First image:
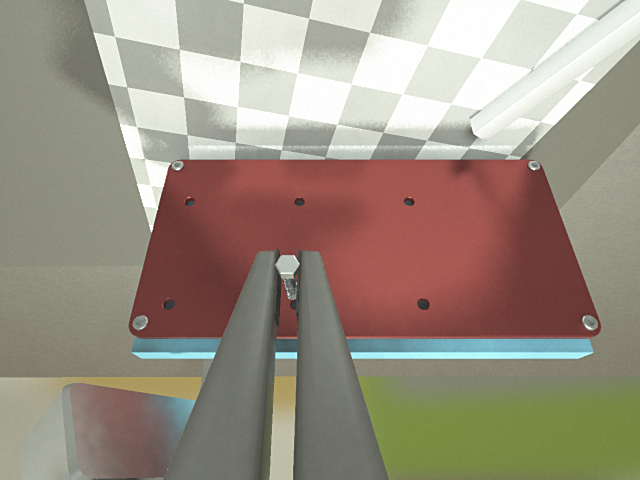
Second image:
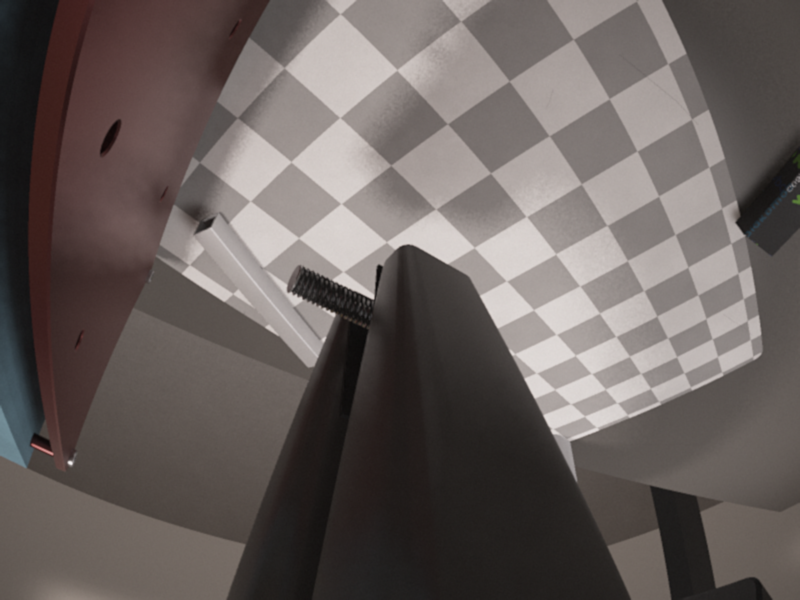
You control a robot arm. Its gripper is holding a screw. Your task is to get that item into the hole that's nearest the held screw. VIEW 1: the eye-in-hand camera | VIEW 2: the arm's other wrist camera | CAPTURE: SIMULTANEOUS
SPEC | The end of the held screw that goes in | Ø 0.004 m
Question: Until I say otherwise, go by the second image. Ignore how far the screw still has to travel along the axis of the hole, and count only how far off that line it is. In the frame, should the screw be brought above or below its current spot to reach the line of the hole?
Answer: Above
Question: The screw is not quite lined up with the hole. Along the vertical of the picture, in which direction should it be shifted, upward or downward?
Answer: Upward
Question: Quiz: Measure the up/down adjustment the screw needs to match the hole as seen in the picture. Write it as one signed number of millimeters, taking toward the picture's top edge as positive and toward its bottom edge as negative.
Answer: +5.7 mm
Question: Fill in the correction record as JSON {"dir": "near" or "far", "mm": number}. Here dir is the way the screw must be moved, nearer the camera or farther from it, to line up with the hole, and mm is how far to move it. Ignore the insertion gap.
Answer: {"dir": "far", "mm": 5.2}
